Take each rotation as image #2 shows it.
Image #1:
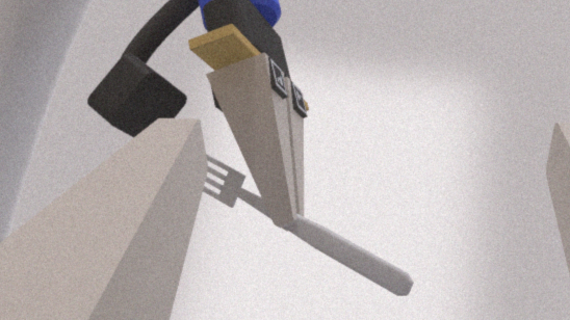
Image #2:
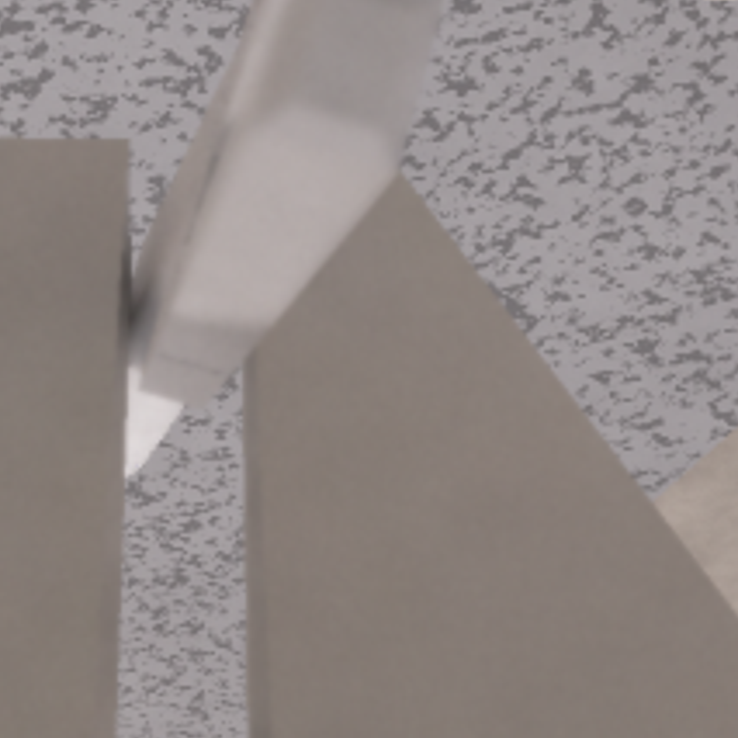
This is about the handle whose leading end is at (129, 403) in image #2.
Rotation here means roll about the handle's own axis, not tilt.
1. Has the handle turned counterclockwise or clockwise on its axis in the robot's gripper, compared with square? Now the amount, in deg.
16° clockwise
